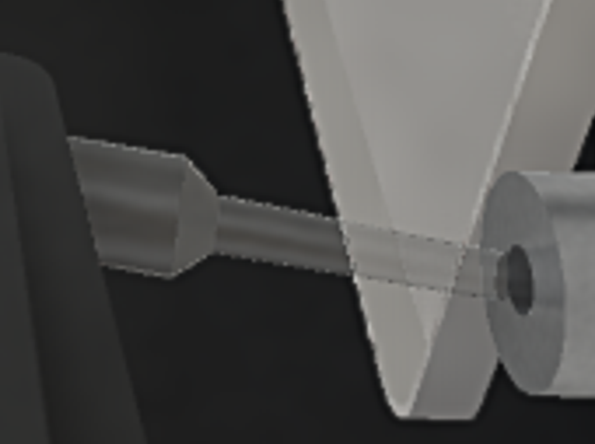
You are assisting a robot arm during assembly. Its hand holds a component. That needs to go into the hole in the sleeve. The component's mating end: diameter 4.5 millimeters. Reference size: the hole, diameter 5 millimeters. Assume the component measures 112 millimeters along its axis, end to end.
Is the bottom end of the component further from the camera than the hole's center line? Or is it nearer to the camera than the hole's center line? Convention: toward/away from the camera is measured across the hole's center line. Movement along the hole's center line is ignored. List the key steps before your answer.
Leading end at (501, 276), hole at (519, 280)
Gap along the axis ≈ 0.5 mm
Pushed straight in, it lands at (508, 276)
Its miss has a component of 10.9 px further from the camera
Scale that way ≈ 5.14 px/mm
Offset = 10.9 / 5.14 = 2.1 mm
Final answer: Further
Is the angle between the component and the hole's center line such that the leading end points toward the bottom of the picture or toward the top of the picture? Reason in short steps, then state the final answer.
Leading end at (501, 276)
20 mm back along its center line: (234, 227)
If it were straight, that would be at (236, 267)
The difference has a component of 40.7 px toward the top of the picture
At about 13.47 px/mm, that's 40.7 / 13.47 = 3.0 mm
Its back end leans asin(3.0 / 20) = 9° that way, so its leading end points toward the bottom of the picture
Final answer: Down
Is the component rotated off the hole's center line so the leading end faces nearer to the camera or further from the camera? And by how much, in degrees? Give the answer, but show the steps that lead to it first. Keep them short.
If it were straight, the component would be seen about 70° from end-on
It's seen about 77° from end-on
Its back end leans 77 - 70 = 7° further from the camera, so its leading end points nearer to the camera
Final answer: 7° nearer
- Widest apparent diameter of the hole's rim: 72 px
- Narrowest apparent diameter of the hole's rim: 26 px
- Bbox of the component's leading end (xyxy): [495, 252, 507, 301]
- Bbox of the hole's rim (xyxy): [506, 244, 533, 316]
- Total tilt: 11°
